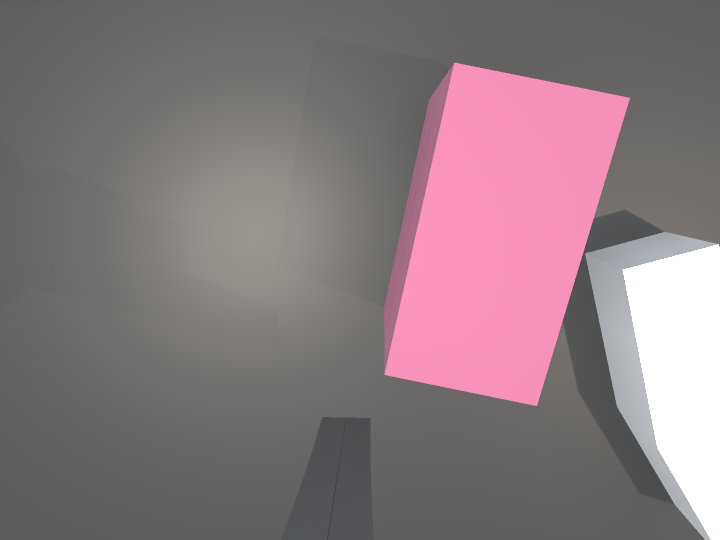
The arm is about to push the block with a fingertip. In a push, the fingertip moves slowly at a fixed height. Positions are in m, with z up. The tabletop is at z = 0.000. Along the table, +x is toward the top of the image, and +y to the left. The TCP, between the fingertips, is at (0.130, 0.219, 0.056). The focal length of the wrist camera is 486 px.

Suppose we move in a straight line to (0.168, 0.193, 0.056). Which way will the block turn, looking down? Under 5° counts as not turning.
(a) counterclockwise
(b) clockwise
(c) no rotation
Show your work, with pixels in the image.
The push goes from (347, 435) to (445, 307).
In the image, it goes mostly up.
The center of mass is at (474, 229). Projected to the push's height, it's at (492, 242).
The push's line passes through the center of mass.
Pushing up, through the center of mass, slides it with almost no turn.
Answer: c

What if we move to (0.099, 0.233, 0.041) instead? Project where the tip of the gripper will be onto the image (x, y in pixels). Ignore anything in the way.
(309, 494)

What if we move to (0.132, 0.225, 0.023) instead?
(338, 377)

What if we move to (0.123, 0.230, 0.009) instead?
(327, 384)

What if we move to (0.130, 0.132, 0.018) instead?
(600, 383)
